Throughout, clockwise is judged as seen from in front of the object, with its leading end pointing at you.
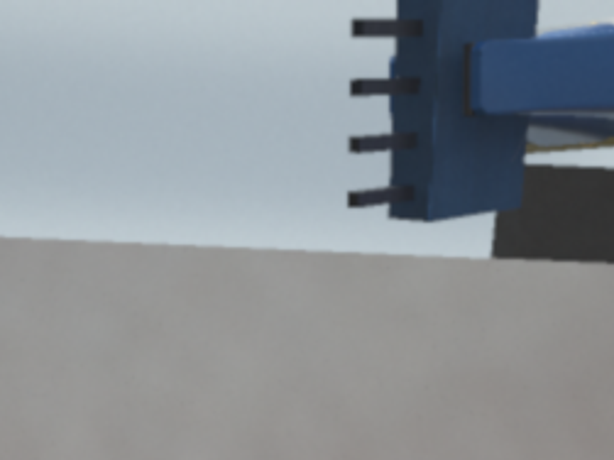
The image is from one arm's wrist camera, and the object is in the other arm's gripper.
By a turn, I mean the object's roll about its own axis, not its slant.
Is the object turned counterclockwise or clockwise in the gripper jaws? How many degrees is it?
clockwise, 5.1 deg

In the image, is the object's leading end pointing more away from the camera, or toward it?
toward

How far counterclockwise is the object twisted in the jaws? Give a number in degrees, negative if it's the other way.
-5.1
